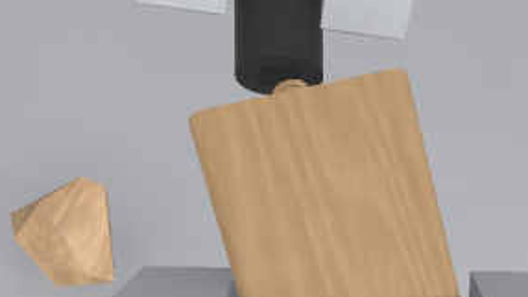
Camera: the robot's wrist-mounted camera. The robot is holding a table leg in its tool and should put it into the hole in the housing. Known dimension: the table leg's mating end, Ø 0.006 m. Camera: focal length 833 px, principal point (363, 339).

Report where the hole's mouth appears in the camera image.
(279, 77)

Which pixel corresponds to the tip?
(290, 91)

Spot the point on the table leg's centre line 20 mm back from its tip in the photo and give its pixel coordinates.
(319, 201)

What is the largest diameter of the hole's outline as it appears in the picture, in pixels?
49

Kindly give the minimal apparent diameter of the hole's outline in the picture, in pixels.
22

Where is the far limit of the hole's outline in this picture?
(279, 88)

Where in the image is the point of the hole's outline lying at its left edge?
(254, 76)

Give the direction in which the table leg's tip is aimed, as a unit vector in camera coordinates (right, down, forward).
[-0.24, -0.89, 0.38]

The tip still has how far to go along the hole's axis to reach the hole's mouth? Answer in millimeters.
1.9 mm

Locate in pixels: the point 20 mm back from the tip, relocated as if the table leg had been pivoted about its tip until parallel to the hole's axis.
(291, 219)

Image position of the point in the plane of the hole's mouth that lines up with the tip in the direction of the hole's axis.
(289, 79)

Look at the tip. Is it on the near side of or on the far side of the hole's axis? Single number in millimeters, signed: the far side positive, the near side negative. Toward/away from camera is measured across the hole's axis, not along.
0.8

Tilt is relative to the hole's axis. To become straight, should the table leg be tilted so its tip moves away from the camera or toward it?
It should be tilted so its tip moves toward the camera.

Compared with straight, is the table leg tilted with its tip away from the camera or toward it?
It's tilted with its tip away from the camera.

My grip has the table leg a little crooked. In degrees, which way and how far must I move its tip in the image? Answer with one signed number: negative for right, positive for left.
-11°

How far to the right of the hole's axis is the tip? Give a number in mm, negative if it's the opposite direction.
1.6
